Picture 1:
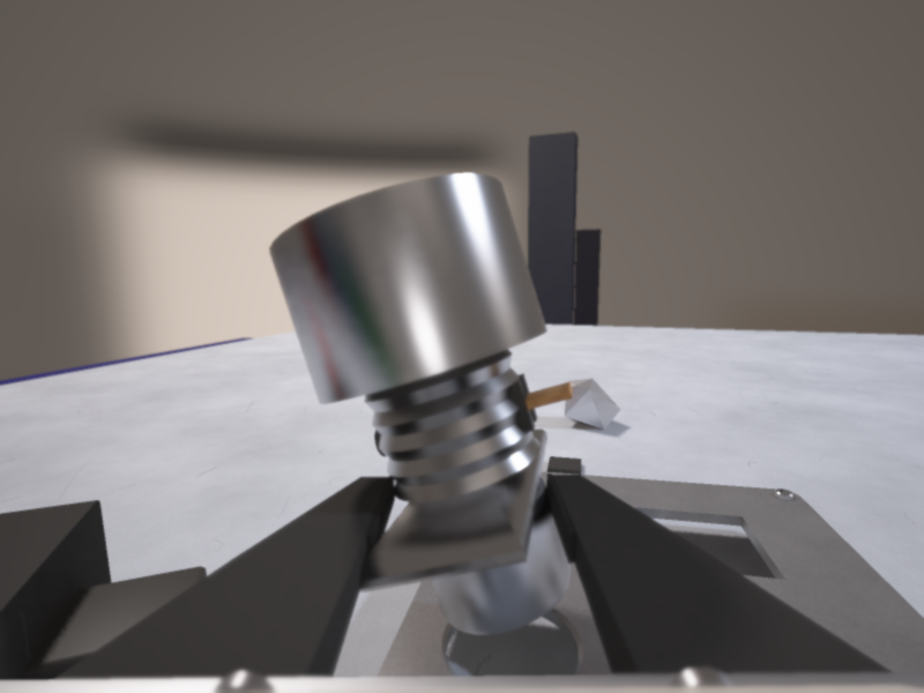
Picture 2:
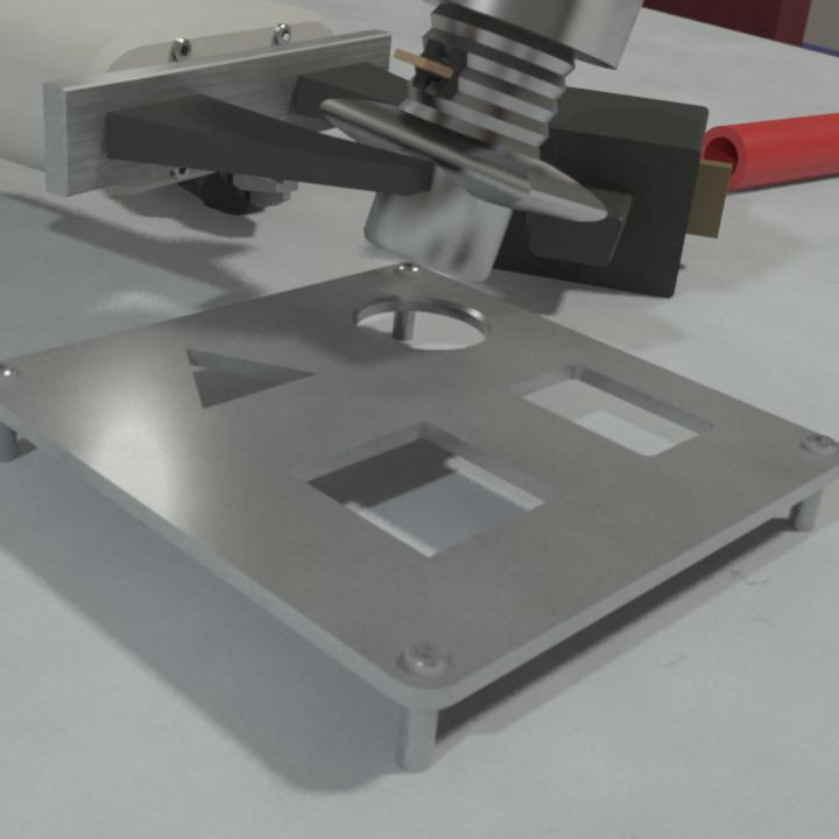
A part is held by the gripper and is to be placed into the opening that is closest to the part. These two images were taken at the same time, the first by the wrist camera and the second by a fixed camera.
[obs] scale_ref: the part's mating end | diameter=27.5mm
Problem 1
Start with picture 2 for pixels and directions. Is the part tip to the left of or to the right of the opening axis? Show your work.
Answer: Tip at [424, 258], opening at [422, 321]
Gap along the axis ≈ 13.3 mm
Pushed straight in, it lands at [418, 317]
Its miss has a component of 4.2 px left
Scale that way ≈ 4.78 px/mm
Offset = 4.2 / 4.78 = 0.9 mm
Final answer: Left
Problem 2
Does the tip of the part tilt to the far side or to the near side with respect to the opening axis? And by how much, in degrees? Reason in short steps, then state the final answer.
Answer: If it were straight, the part would be seen about 71° from end-on
It's seen about 83° from end-on
Its top leans 83 - 71 = 12° to the far side, so its tip points to the near side
Final answer: Near side, 12 deg
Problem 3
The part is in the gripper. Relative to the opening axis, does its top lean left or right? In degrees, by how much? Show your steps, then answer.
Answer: Tip at [424, 258]
50 mm back along its center line: [510, 19]
If it were straight, that would be at [449, 7]
The difference has a component of 62.9 px right
At about 5.19 px/mm, that's 62.9 / 5.19 = 12.1 mm
Its top leans asin(12.1 / 50) = 14° that way, so its tip points left
Final answer: Right, 14 deg
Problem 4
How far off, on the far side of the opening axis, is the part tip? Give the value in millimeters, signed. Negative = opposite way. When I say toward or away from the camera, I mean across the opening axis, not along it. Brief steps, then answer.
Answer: Picture 2: tip at [424, 258], opening at [422, 321]
Picture 1: tip at [506, 589], opening at [511, 641]
Let g be the gap along the axis, d the offset away from picture 2's camera, and s the offset to the right in picture 2
s ≈ -0.9 mm
In picture 2 it looks 13.0 mm out along the axis: 0.93 g + 0.37 d = 13.0
In picture 1 it looks -1.0 mm across the axis (right is positive): -0.81 d - 0.59 s = -1.0
Solving: g = 13.2 mm, d = 1.9 mm
Final answer: 1.9
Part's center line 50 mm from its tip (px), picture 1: [432, 355]
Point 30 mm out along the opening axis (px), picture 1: [512, 508]
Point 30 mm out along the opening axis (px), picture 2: [436, 181]
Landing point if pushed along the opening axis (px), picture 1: [506, 647]
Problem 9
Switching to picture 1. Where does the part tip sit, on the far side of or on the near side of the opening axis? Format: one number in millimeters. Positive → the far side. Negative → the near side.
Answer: -1.8
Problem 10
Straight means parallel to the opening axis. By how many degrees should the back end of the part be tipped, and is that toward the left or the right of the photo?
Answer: 17°, toward the right.
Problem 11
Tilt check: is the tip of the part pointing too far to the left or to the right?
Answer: right
